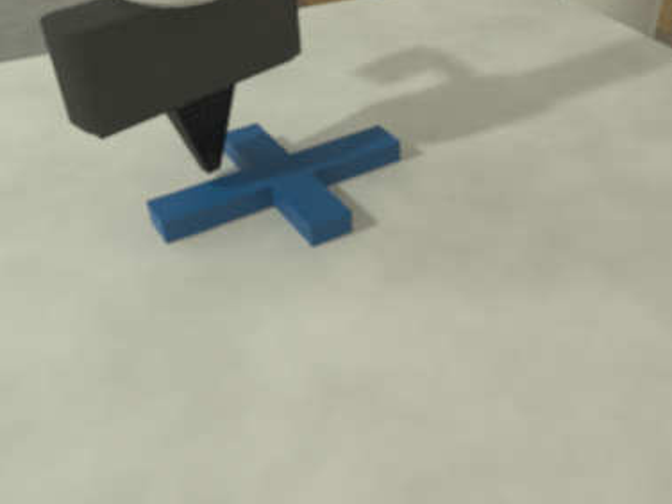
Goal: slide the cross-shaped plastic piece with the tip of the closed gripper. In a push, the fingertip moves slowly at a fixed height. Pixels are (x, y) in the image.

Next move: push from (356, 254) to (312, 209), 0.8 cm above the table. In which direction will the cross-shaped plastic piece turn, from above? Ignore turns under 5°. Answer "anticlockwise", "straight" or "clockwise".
straight
